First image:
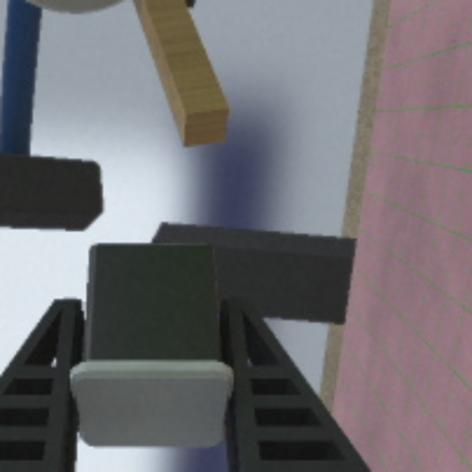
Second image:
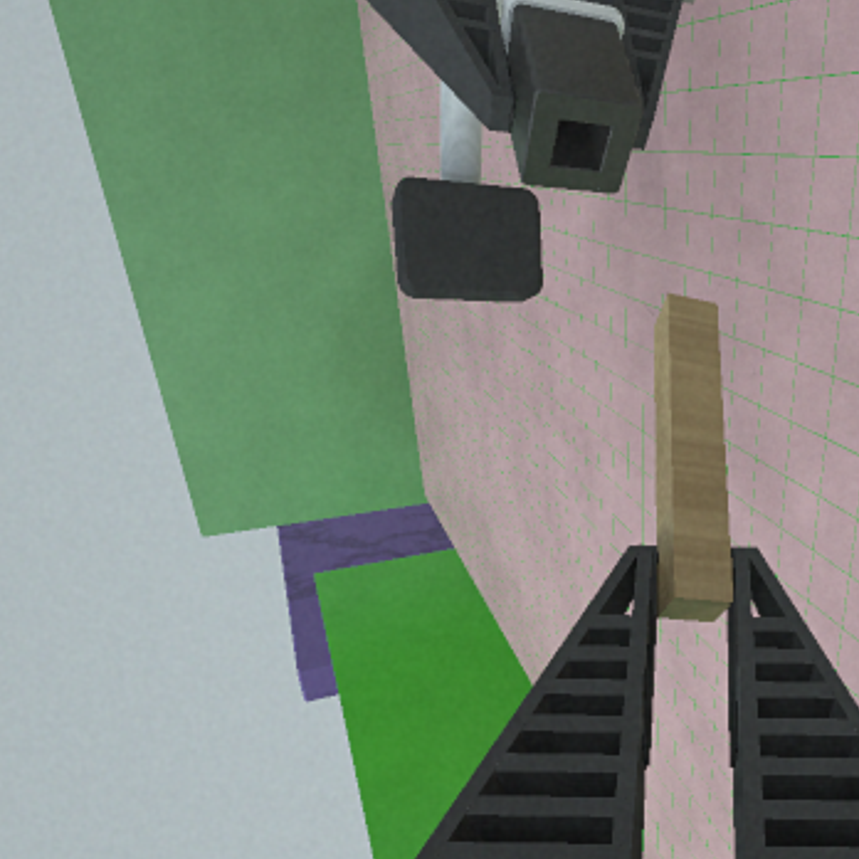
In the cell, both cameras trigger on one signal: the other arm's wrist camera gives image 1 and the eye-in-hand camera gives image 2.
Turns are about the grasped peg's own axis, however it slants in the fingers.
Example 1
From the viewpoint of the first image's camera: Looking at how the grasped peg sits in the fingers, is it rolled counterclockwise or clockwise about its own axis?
Counterclockwise

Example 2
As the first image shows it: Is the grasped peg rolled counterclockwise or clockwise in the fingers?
Counterclockwise

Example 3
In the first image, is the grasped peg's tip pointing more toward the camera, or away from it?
Toward

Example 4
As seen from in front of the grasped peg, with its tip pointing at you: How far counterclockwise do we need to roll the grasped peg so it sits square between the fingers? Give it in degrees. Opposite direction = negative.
-18

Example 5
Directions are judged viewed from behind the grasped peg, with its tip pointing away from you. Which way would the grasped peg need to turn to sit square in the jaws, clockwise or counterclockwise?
Counterclockwise
